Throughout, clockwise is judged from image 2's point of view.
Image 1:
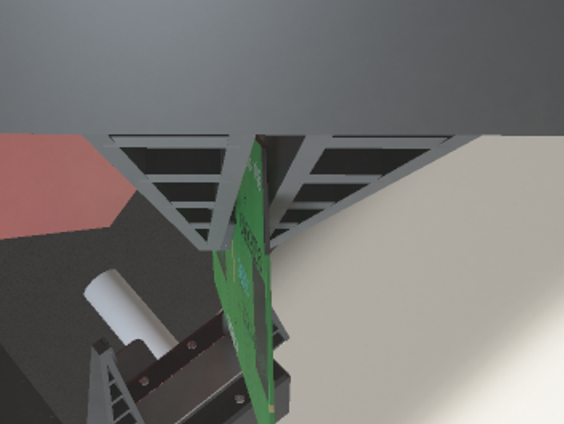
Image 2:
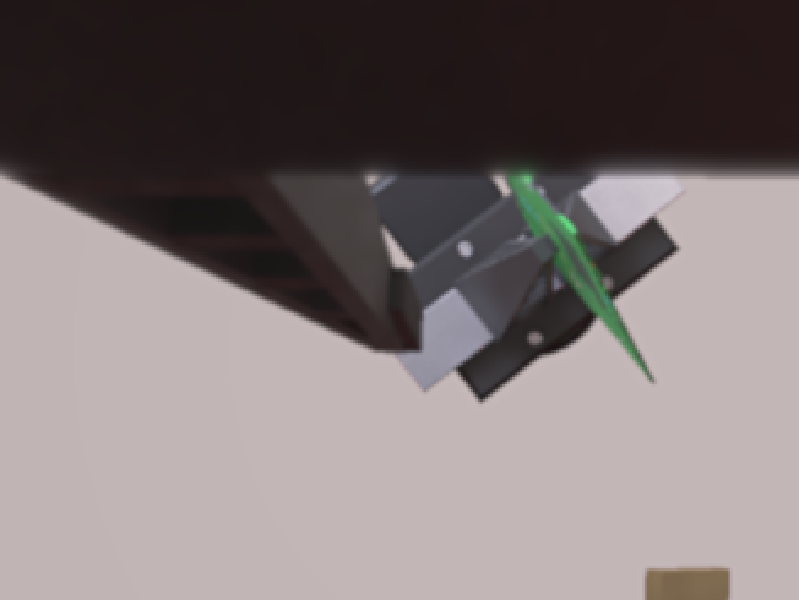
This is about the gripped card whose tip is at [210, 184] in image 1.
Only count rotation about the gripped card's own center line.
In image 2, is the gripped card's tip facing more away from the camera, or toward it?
toward

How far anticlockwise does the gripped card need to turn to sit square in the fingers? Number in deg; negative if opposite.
4
